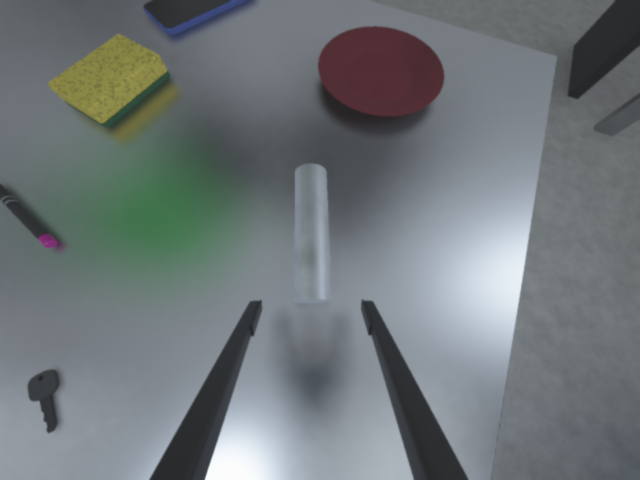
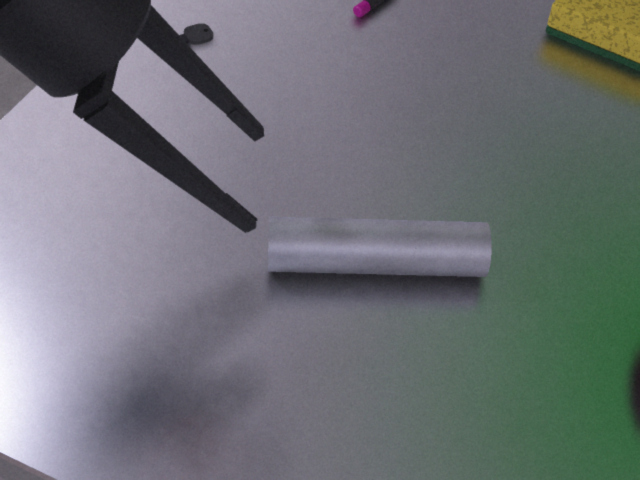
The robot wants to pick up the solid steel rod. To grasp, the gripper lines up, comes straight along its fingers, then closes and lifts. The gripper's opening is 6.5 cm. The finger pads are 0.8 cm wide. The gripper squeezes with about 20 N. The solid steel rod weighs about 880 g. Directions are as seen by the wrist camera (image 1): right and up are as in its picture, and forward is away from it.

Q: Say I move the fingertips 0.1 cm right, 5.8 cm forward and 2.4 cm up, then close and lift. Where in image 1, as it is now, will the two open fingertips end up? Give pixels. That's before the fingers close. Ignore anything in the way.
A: (278, 260) and (351, 260)

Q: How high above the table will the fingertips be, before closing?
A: 2.4 cm

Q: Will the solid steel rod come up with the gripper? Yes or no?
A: No

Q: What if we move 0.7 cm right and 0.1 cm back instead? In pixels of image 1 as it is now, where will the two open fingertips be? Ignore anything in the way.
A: (271, 305) and (371, 304)

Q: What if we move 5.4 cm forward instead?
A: (276, 288) and (350, 288)

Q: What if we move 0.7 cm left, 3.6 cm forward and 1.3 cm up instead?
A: (263, 276) and (344, 276)

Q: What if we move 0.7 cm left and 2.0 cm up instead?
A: (251, 274) and (350, 274)
